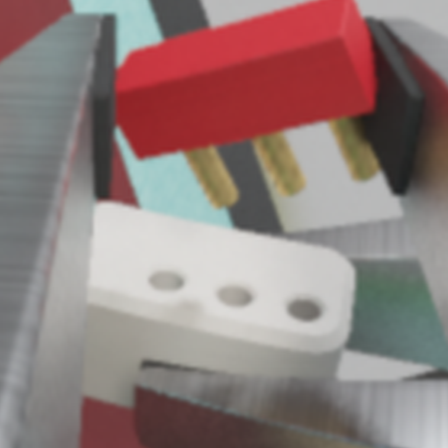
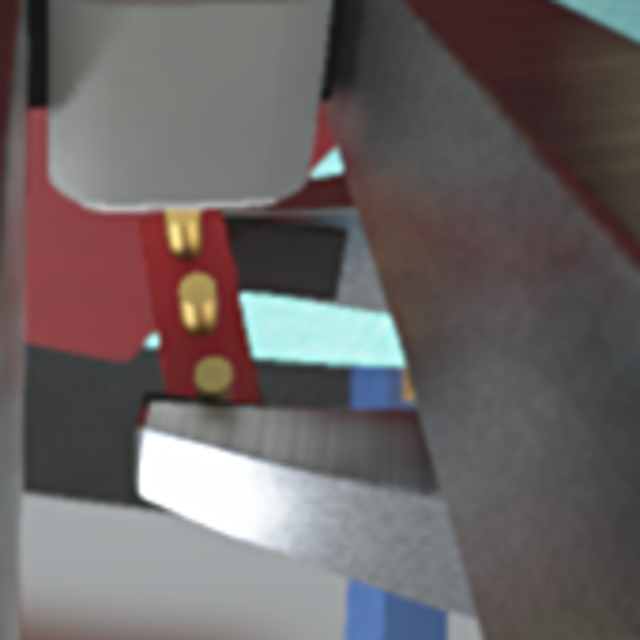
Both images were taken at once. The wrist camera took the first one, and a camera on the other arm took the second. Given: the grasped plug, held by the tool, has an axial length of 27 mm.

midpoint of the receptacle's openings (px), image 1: (235, 293)
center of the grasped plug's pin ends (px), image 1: (292, 186)
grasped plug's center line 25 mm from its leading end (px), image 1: (230, 57)
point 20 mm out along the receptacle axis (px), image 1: (251, 197)
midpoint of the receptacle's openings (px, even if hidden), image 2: (212, 122)
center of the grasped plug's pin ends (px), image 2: (197, 289)
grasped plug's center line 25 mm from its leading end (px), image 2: (202, 341)
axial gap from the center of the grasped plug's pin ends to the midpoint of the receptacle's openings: 22.7 mm
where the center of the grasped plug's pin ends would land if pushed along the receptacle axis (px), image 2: (210, 148)
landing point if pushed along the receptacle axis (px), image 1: (271, 296)
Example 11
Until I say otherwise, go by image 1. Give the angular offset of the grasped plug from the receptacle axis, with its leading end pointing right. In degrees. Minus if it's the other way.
29
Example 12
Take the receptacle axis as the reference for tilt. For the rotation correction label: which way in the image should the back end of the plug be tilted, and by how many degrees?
Right, 29°
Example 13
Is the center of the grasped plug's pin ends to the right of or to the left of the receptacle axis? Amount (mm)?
right, 6.1 mm
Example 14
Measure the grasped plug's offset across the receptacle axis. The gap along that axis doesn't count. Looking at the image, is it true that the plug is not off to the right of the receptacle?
No
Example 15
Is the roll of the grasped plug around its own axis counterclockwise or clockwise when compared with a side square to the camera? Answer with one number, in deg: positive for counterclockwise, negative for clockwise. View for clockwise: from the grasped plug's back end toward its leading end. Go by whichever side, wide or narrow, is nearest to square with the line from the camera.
-25
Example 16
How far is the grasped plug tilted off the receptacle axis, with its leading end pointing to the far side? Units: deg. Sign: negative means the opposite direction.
9
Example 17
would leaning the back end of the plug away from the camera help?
yes
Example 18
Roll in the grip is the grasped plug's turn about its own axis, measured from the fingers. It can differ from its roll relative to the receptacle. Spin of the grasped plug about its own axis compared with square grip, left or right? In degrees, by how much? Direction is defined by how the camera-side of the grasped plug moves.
left, 19°
